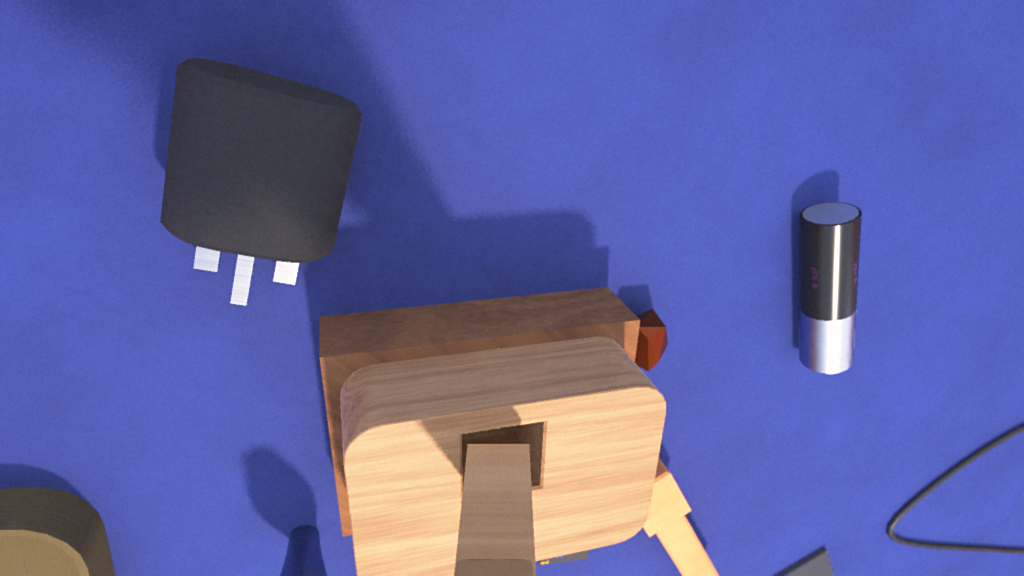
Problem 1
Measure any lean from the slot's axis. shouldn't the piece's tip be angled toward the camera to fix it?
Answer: yes
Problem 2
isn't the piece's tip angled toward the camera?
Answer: no
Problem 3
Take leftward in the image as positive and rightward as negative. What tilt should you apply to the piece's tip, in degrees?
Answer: 14°
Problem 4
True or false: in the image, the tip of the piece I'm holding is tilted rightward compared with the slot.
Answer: True
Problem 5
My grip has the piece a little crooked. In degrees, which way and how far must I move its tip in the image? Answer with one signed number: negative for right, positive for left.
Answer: 14°
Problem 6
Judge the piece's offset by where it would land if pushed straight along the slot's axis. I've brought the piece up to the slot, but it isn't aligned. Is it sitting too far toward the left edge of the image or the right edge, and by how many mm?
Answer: The left edge, 1.8 mm
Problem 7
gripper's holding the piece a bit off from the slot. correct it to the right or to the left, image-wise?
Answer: to the right
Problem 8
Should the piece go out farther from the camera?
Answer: Yes
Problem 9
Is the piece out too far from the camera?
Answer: No
